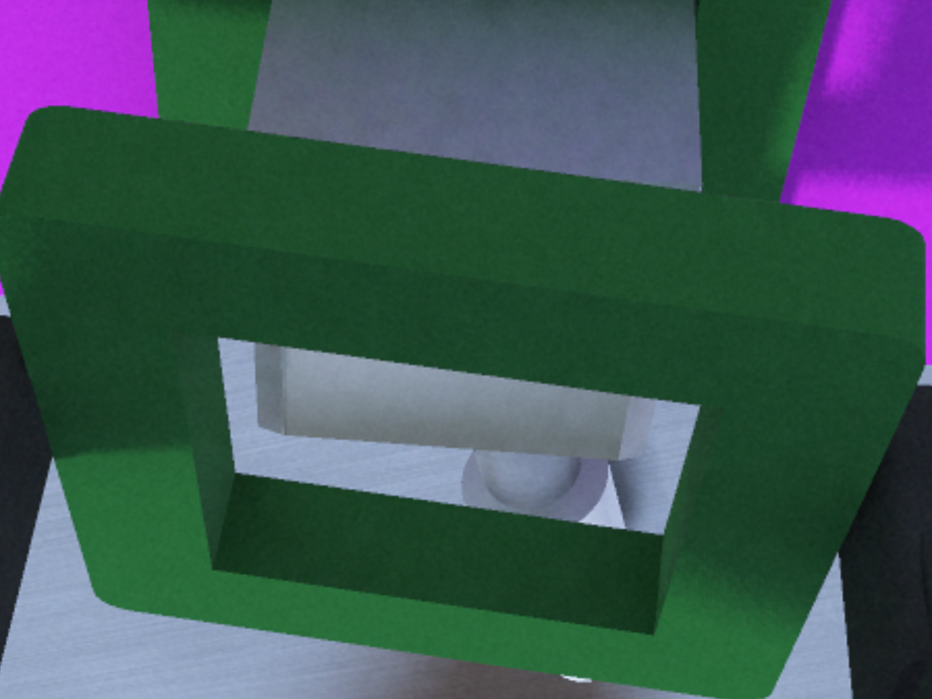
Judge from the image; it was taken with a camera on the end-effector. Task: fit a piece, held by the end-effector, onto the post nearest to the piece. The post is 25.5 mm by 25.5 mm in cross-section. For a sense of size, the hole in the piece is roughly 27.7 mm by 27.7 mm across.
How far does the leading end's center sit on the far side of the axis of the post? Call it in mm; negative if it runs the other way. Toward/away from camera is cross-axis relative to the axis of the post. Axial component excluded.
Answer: -1
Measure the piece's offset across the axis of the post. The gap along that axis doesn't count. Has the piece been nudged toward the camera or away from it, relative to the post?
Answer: Toward it
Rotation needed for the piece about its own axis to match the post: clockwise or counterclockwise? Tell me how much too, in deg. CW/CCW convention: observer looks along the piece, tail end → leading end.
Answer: 0.0°
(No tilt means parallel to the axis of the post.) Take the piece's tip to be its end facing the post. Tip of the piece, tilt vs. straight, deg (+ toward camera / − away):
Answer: 7.2°
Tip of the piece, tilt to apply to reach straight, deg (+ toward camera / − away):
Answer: -7.2°
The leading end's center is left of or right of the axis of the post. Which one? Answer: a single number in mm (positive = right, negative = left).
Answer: 0
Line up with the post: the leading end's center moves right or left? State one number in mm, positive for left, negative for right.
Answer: 0
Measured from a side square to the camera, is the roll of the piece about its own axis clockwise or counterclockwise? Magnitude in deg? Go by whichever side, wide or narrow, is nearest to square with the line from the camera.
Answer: counterclockwise, 2.8°
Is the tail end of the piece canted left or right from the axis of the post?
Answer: left
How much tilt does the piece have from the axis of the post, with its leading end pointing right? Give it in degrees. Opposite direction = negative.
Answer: 4.6
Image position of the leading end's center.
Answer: (455, 393)
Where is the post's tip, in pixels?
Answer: (459, 341)
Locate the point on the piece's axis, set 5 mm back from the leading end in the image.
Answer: (443, 468)
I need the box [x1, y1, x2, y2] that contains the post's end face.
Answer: [275, 204, 662, 460]
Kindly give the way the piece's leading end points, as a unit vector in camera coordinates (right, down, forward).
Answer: [0.14, -0.81, 0.56]
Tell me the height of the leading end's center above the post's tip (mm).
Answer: 5 mm
